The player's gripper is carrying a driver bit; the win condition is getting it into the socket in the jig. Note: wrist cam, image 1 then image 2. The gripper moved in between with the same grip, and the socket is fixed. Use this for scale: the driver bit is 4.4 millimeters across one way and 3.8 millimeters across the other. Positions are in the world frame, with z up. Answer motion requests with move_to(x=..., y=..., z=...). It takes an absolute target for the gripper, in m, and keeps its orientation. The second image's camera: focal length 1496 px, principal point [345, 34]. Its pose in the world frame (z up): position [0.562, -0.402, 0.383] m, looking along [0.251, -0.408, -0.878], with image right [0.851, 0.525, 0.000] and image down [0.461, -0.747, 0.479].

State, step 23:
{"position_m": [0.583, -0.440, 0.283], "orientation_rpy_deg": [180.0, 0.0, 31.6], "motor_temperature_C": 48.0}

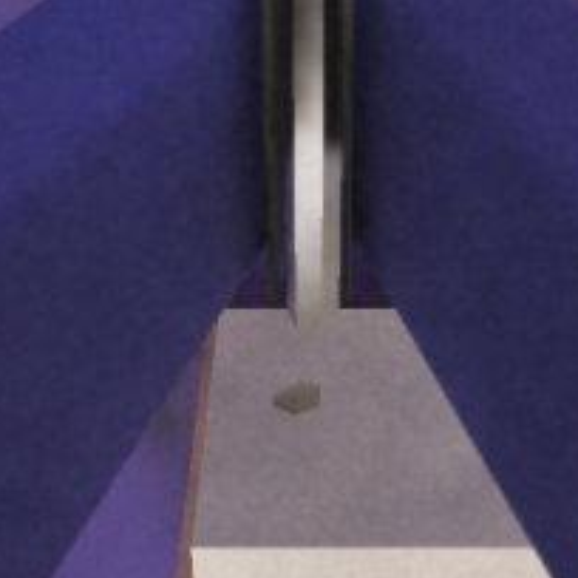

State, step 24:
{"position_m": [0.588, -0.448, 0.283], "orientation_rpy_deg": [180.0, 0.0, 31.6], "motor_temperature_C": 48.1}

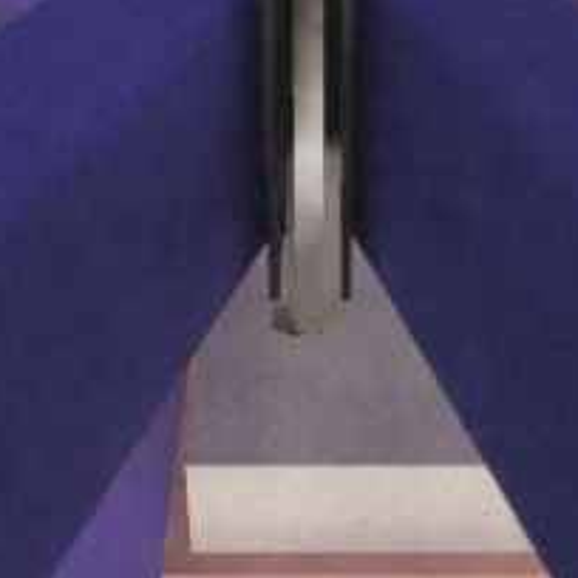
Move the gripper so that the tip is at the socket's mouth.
move_to(x=0.587, y=-0.449, z=0.283)

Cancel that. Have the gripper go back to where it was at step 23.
move_to(x=0.583, y=-0.440, z=0.283)
